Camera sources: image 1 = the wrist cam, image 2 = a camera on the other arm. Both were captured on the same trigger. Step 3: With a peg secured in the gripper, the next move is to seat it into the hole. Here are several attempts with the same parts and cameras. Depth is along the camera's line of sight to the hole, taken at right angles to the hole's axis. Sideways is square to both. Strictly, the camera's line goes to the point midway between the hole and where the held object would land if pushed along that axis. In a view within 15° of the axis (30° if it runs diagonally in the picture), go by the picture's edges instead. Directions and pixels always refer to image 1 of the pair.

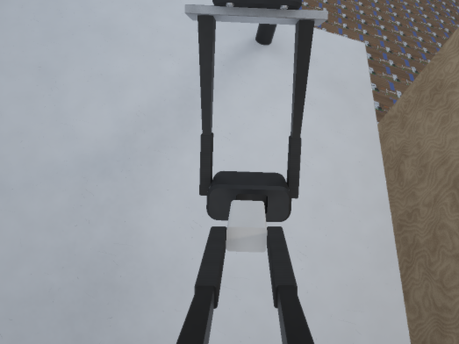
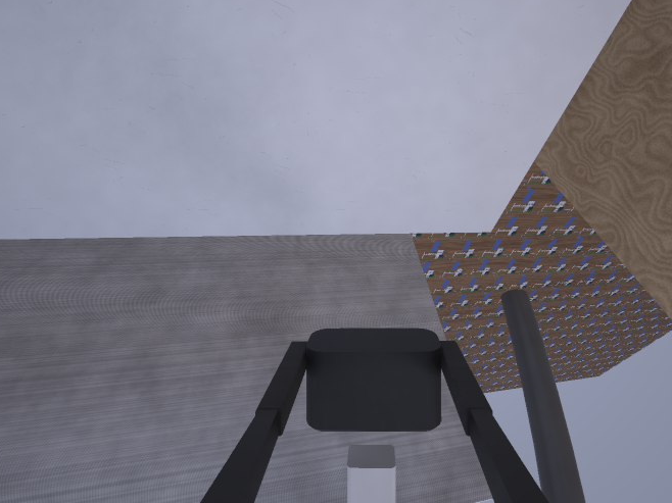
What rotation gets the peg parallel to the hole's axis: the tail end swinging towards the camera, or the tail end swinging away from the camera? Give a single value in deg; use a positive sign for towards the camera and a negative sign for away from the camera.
+1.3

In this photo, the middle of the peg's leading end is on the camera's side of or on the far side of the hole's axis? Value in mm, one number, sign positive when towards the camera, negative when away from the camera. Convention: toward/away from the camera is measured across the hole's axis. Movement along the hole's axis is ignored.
+2

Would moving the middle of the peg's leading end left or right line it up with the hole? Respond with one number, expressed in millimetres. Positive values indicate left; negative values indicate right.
-3

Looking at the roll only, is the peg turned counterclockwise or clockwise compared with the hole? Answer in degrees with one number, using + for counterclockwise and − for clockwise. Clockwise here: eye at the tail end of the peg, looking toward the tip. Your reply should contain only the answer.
-0.1

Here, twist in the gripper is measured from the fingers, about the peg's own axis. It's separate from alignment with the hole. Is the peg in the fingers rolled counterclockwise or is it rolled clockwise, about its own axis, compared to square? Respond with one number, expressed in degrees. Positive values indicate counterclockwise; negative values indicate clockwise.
-1.7

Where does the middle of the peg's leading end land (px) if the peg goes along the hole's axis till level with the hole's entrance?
(247, 200)

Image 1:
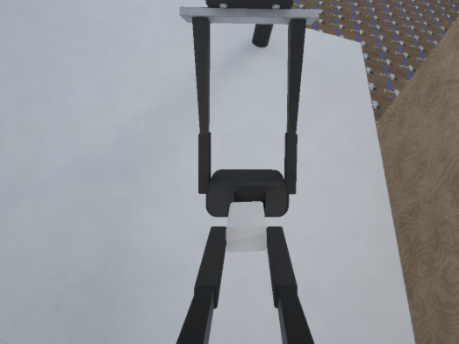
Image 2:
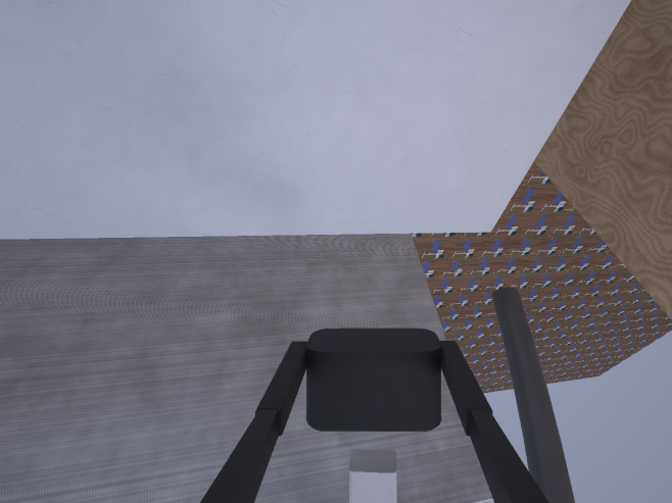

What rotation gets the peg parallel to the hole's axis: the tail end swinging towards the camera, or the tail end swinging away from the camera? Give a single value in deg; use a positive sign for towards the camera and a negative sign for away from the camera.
0.0

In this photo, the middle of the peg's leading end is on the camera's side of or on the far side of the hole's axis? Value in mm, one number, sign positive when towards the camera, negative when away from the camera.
0

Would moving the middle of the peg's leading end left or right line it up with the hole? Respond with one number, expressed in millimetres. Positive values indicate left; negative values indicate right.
-2

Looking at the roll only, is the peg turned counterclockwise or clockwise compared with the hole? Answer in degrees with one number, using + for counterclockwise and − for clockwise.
+2.6

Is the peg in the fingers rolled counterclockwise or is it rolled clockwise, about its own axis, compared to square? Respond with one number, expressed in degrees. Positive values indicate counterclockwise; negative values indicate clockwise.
+2.6

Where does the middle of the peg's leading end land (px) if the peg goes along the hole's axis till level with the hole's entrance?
(246, 200)

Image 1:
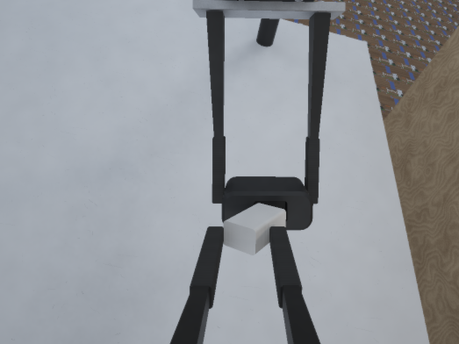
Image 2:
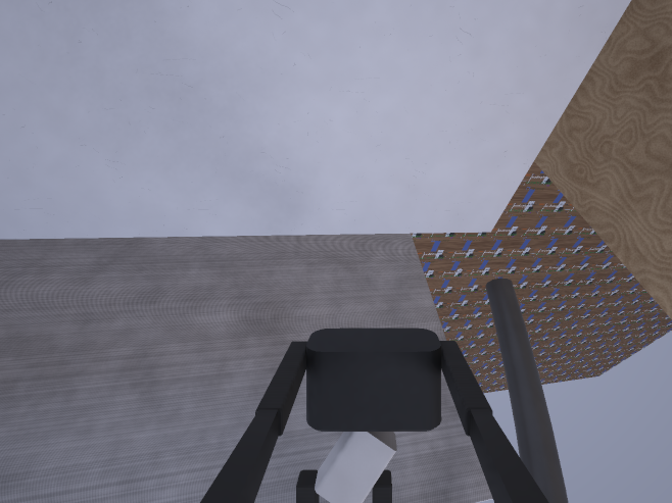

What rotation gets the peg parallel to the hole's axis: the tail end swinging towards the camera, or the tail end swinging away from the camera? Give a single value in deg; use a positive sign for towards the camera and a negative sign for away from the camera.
-9.4

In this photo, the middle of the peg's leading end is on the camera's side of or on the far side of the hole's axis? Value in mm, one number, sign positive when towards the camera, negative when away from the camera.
0

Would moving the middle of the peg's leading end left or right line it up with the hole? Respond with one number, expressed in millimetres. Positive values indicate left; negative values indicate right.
0

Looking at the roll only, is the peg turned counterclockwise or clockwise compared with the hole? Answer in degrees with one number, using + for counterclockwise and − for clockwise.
0.0

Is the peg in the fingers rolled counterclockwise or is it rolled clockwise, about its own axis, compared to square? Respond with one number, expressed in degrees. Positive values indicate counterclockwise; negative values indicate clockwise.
-0.6

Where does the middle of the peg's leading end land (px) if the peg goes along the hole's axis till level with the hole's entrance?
(269, 212)

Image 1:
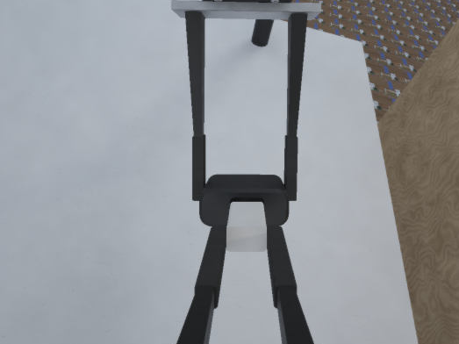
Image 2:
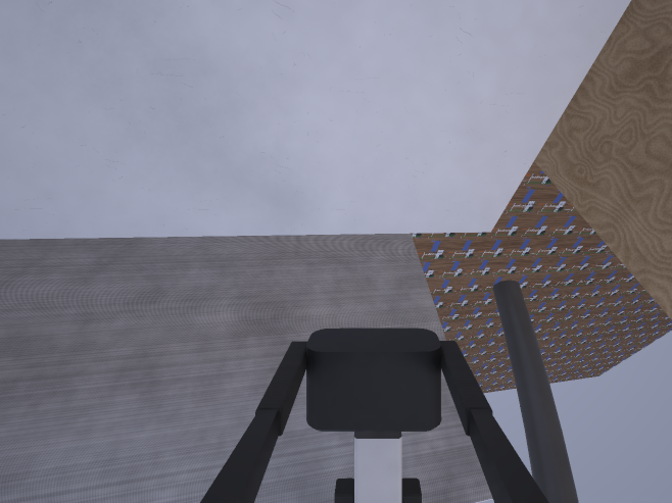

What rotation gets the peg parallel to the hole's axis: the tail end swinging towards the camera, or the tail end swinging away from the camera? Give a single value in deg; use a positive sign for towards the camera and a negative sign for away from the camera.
0.0

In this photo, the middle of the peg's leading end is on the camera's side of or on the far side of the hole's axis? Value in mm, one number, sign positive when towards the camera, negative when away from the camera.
0

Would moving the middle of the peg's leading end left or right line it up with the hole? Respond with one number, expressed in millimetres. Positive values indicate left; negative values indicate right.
0

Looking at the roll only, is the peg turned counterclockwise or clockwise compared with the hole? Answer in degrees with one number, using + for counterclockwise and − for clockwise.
0.0

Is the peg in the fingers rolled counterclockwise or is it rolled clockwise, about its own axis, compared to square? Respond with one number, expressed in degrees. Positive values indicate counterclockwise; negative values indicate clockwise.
0.0

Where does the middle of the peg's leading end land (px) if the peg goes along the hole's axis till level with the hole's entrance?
(246, 208)

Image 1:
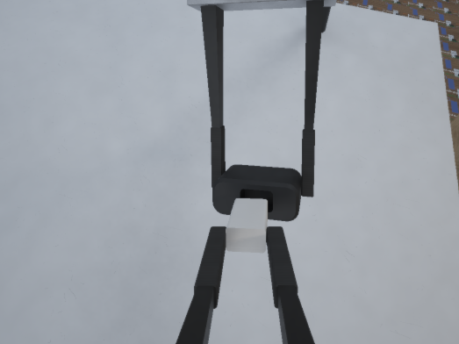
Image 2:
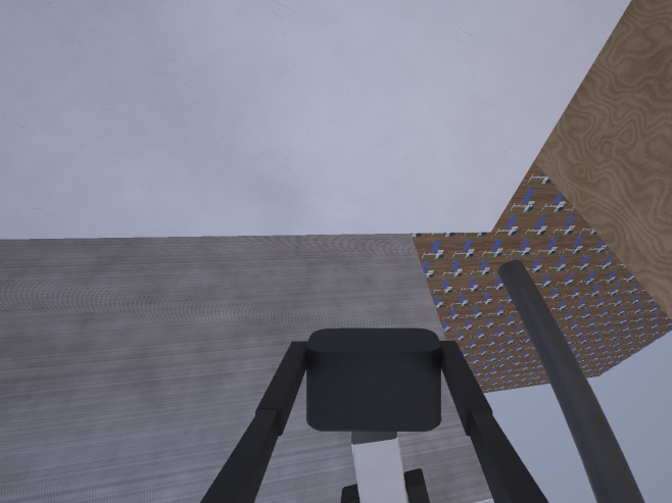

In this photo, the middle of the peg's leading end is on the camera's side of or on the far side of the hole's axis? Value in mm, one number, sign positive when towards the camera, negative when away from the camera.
-2

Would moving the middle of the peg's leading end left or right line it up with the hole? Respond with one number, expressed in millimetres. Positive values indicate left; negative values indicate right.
-1

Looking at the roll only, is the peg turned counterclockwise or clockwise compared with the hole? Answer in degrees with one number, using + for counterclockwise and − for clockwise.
0.0

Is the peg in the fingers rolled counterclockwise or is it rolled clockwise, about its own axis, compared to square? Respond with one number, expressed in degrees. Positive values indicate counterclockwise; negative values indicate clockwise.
+0.8

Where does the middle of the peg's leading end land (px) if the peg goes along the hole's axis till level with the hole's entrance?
(253, 203)

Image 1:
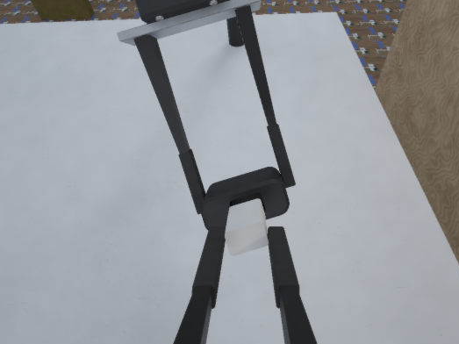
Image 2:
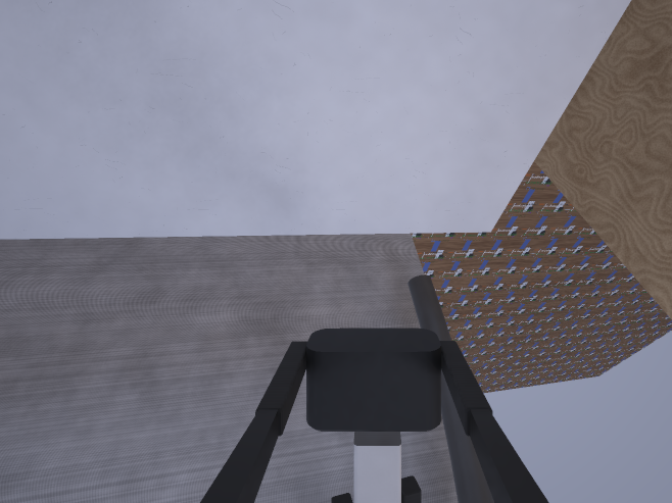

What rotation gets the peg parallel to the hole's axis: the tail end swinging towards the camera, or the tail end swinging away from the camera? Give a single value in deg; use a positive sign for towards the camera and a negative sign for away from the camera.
-0.2

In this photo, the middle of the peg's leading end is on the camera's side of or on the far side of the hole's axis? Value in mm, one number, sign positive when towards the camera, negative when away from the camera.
0

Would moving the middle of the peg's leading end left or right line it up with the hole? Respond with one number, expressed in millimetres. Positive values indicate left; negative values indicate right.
0

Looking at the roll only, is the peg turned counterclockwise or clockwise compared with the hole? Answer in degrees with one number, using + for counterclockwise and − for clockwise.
0.0

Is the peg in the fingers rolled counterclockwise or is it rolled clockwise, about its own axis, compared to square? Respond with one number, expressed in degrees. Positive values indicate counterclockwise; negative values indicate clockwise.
+17.1

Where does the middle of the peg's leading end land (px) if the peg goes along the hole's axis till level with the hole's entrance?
(247, 206)
